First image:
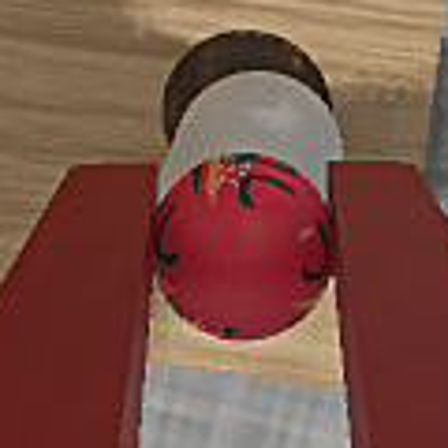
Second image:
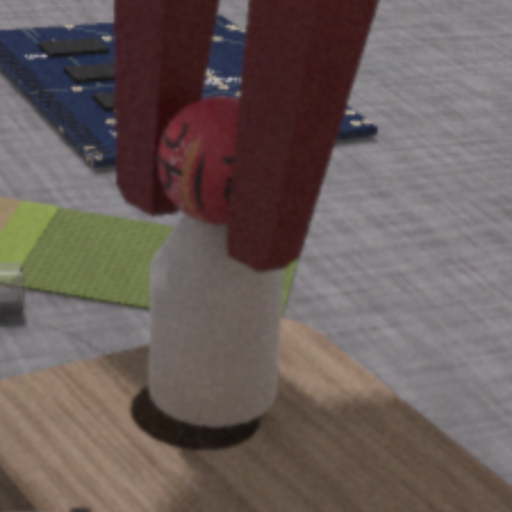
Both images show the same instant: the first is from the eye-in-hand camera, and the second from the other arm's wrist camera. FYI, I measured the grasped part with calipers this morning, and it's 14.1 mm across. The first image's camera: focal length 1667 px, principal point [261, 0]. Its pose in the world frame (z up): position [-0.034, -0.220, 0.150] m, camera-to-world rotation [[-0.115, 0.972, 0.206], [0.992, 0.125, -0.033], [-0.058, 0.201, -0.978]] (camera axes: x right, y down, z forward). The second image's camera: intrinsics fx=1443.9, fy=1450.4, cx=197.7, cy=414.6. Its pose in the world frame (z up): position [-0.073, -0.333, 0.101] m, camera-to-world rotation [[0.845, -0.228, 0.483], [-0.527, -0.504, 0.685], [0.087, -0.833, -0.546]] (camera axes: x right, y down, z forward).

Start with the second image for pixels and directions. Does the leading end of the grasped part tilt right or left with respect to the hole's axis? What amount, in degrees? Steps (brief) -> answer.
Leading end at [212, 393]
30 mm back along its center line: [221, 141]
If it were straight, that would be at [240, 139]
The difference has a component of 18.4 px left
At about 10.02 px/mm, that's 18.4 / 10.02 = 1.8 mm
Its tail end leans asin(1.8 / 30) = 3° that way, so its leading end points right
Answer: 3° right

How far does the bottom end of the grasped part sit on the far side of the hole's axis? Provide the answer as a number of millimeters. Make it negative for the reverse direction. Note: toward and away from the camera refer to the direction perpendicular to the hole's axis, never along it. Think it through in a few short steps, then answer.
The second image: leading end at [212, 393], hole at [195, 412]
The first image: leading end at [258, 152], hole at [246, 112]
Let g be the gap along the axis, d the offset away from the second image's camera, and s the offset to the right in the second image
s ≈ 1.6 mm
In the second image it looks 2.3 mm out along the axis: 0.84 g + 0.54 d = 2.3
In the first image it looks 1.8 mm across the axis (right is positive): 0.88 d - 0.48 s = 1.8
Solving: g = 0.9 mm, d = 2.9 mm
Answer: 2.9

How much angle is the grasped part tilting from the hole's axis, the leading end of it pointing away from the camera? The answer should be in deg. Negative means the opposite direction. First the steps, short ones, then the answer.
Leading end at [212, 393]
30 mm back along its center line: [221, 141]
If it were straight, that would be at [240, 139]
The difference has a component of 3.0 px toward the camera
At about 3.88 px/mm, that's 3.0 / 3.88 = 0.8 mm
Its tail end leans asin(0.8 / 30) = 2° that way, so its leading end points away from the camera
Answer: 2

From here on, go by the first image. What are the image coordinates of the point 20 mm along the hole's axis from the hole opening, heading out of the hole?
[228, 185]

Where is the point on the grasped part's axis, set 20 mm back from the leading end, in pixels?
[248, 215]

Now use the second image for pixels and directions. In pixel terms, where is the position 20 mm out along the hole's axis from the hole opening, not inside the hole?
[212, 249]

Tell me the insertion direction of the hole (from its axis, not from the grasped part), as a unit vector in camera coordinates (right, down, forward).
[-0.09, 0.83, 0.55]

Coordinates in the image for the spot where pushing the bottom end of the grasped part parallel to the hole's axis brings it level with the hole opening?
[211, 400]

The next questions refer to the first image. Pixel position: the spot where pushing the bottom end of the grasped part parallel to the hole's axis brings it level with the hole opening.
[259, 149]

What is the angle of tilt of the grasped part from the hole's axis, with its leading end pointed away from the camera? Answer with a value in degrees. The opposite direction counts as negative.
4

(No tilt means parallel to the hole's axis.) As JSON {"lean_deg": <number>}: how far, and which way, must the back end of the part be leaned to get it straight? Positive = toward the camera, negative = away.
{"lean_deg": -4}
